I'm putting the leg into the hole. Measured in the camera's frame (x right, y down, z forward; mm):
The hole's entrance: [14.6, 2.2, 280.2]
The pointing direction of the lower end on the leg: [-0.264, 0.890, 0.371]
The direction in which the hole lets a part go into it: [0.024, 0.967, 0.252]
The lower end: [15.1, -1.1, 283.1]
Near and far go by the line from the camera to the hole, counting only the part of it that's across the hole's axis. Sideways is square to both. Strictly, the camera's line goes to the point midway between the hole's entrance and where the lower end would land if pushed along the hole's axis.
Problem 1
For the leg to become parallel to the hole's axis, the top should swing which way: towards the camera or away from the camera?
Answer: away

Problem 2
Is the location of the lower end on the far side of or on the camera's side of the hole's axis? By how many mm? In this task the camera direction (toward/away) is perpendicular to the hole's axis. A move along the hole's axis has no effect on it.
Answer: far side, 4 mm

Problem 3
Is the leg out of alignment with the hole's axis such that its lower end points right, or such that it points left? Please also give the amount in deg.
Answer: left, 17°
